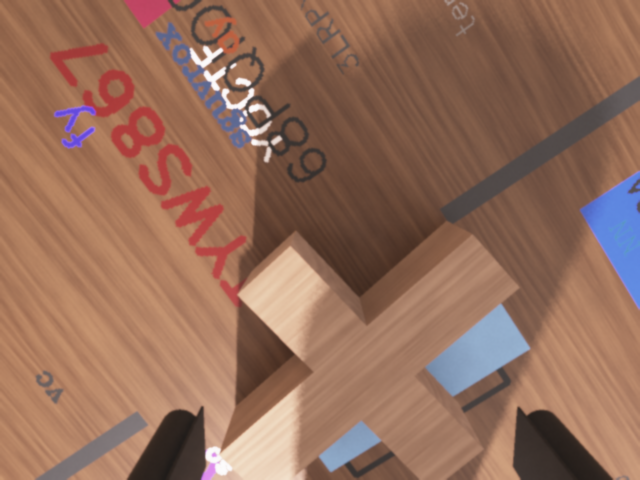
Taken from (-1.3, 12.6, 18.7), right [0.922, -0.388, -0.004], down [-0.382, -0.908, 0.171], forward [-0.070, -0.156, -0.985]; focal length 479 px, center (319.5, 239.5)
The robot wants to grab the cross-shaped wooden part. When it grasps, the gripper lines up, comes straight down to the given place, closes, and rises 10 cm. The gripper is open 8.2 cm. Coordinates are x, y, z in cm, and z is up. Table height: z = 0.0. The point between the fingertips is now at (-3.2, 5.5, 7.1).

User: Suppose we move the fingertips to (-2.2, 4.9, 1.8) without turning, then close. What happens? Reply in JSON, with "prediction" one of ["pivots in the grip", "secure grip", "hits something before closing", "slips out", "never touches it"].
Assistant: {"prediction": "secure grip"}

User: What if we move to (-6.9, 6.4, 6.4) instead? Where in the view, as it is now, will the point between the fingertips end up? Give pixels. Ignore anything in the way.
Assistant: (224, 438)

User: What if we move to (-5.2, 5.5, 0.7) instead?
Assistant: (300, 362)

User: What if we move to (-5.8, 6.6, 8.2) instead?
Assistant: (247, 462)
